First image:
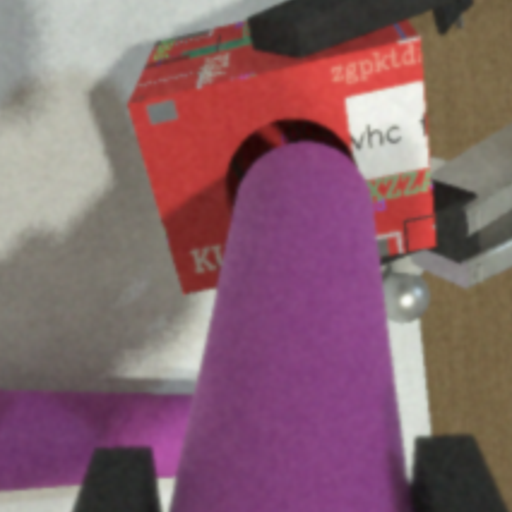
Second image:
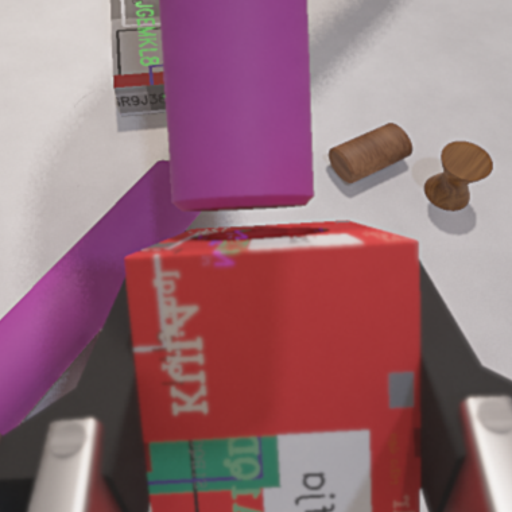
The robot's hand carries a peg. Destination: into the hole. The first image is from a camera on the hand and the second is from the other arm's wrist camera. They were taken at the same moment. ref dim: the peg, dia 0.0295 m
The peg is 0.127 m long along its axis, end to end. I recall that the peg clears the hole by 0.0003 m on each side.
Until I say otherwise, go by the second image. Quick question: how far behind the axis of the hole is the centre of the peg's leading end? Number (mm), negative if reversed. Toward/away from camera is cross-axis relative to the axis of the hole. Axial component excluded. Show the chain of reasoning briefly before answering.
The second image: leading end at (244, 208), hole at (260, 233)
The first image: leading end at (303, 209), hole at (292, 189)
Let g be the gap along the axis, d the offset away from the second image's camera, and s the offset to the right in the second image
s ≈ -3.0 mm
In the second image it looks 5.4 mm out along the axis: 1.0 g + 0.08 d = 5.4
In the first image it looks 2.1 mm across the axis (right is positive): -0.99 d - 0.13 s = 2.1
Solving: g = 5.5 mm, d = -1.7 mm
Final answer: -1.7

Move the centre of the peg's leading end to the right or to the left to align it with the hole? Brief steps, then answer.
Leading end at (244, 208), hole at (260, 233)
Gap along the axis ≈ 5.6 mm
Pushed straight in, it lands at (246, 234)
Its miss has a component of 14.1 px to the left
Scale that way ≈ 4.68 px/mm
Offset = 14.1 / 4.68 = 3.0 mm
Final answer: Right

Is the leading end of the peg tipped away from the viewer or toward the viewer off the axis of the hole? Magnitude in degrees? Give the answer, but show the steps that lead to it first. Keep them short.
Leading end at (244, 208)
30 mm back along its center line: (236, 59)
If it were straight, that would be at (234, 57)
The difference has a component of 2.5 px away from the viewer
At about 1.51 px/mm, that's 2.5 / 1.51 = 1.7 mm
Its rear end leans asin(1.7 / 30) = 3° that way, so its leading end points toward the viewer
Final answer: 3 deg toward

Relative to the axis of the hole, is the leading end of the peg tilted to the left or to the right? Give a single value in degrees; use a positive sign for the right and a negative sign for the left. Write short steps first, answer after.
Leading end at (244, 208)
30 mm back along its center line: (236, 59)
If it were straight, that would be at (234, 57)
The difference has a component of 2.2 px to the right
At about 4.97 px/mm, that's 2.2 / 4.97 = 0.4 mm
Its rear end leans asin(0.4 / 30) = 1° that way, so its leading end points to the left
Final answer: -1
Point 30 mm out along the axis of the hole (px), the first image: (296, 244)
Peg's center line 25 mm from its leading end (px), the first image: (301, 257)
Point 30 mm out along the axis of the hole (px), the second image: (251, 87)
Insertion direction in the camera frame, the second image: [0.06, 0.99, 0.16]
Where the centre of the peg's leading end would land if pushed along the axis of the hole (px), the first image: (302, 200)
